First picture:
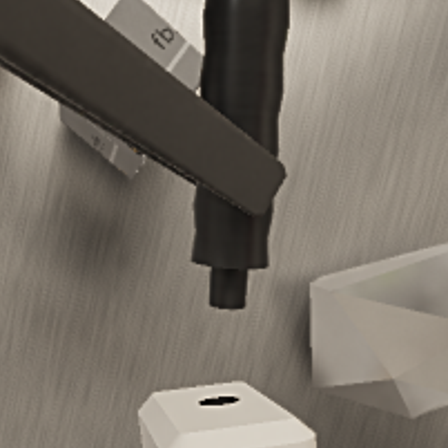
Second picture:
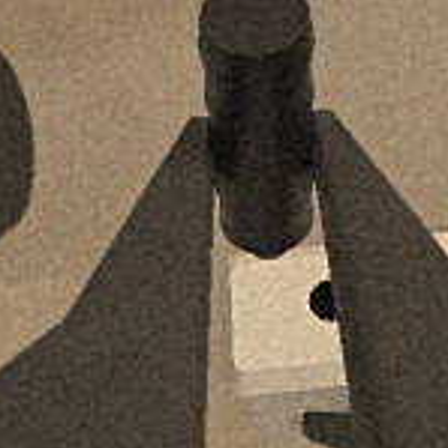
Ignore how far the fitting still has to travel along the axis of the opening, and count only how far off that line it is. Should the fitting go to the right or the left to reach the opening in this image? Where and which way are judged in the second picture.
The right

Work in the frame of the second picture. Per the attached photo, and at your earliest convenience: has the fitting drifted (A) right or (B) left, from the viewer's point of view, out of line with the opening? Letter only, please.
B

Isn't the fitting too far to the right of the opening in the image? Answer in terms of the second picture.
No

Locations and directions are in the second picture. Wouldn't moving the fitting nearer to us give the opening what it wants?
Yes

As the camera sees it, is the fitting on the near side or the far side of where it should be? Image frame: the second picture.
the far side

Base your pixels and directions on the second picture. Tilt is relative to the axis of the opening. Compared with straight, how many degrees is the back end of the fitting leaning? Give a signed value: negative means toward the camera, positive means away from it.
+5.7°

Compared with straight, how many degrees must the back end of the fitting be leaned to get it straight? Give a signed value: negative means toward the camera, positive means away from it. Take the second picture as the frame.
-5.7°

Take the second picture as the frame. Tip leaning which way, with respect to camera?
Toward the camera.

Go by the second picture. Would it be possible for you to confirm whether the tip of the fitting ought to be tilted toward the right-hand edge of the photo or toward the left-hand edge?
It ought to be tilted toward the right-hand edge.

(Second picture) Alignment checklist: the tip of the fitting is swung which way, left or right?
left

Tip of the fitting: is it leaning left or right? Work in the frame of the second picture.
Left.
